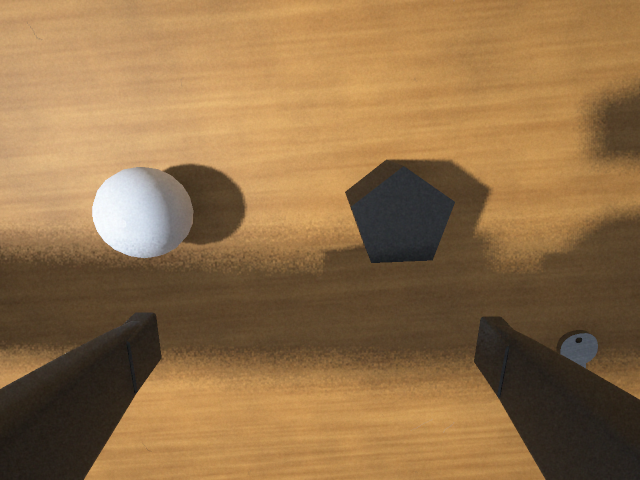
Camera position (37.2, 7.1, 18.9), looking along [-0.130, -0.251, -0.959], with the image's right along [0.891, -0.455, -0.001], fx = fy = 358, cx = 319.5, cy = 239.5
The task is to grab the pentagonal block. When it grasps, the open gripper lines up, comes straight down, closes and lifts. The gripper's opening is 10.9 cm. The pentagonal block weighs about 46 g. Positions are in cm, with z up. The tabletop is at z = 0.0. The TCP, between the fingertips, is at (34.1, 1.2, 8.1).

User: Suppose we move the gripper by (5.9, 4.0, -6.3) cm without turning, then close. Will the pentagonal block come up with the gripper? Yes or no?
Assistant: No

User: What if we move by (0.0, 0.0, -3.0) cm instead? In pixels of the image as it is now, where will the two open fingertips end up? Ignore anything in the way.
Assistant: (190, 297) and (448, 300)

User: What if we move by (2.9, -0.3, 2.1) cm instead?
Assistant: (219, 343) and (609, 347)

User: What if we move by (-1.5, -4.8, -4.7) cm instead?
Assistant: (228, 372) and (442, 374)

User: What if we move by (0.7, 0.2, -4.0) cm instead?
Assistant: (208, 277) and (452, 280)

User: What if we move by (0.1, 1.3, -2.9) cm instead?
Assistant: (173, 271) and (438, 274)

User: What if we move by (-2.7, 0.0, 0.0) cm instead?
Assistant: (95, 365) and (403, 369)

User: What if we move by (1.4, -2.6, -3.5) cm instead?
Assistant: (252, 325) and (493, 328)
